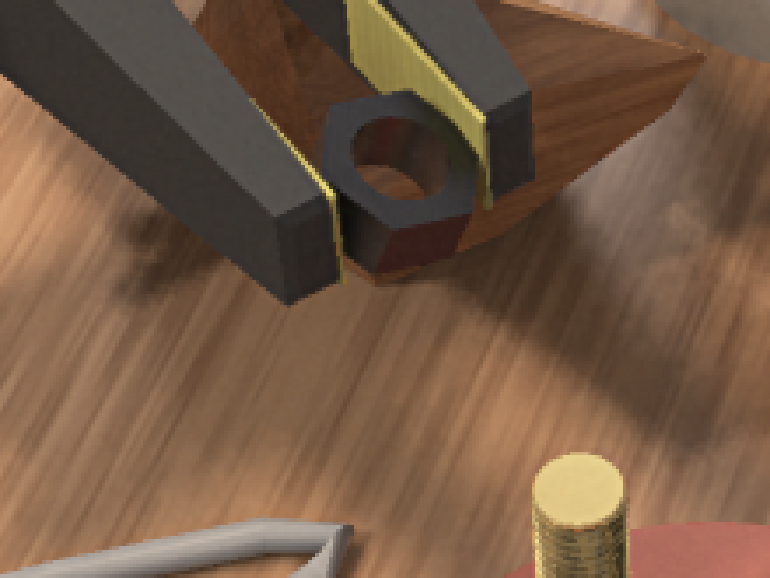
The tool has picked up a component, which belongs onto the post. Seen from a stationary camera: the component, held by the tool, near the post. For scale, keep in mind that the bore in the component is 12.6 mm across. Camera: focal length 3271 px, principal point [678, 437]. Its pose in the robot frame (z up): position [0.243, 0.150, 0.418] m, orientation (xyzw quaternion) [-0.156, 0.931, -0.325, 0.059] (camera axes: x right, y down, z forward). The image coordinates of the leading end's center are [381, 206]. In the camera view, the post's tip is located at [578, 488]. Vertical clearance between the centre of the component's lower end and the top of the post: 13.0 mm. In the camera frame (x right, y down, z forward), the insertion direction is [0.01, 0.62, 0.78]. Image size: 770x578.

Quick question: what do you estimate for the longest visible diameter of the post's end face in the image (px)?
95
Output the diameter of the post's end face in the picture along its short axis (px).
75
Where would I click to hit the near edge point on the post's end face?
[583, 526]
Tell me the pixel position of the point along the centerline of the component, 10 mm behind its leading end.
[400, 159]
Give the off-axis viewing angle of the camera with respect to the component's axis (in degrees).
39
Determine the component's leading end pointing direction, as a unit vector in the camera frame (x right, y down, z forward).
[-0.31, 0.52, 0.79]
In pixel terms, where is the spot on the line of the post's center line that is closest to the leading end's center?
[575, 421]
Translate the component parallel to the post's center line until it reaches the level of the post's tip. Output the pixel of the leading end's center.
[389, 275]
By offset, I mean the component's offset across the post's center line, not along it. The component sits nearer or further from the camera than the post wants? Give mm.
Further, 37 mm.
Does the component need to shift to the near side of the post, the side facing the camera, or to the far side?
near
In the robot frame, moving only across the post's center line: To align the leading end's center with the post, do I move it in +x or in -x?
-x
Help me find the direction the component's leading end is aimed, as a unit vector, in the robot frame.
[0.33, 0.02, -0.94]
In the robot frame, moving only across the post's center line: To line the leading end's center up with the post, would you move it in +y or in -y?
+y
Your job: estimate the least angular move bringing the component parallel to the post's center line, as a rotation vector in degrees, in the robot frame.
[-1, 20, 0]
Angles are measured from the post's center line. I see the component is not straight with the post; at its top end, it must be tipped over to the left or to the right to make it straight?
It must be tipped to the left.
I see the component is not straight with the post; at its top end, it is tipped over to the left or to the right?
It is tipped to the right.
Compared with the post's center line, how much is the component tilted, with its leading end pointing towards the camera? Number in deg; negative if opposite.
-7
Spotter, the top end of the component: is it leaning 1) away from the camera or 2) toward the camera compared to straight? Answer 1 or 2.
2
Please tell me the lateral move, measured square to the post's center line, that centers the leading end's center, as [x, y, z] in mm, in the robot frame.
[-34.9, 24.5, 0.0]
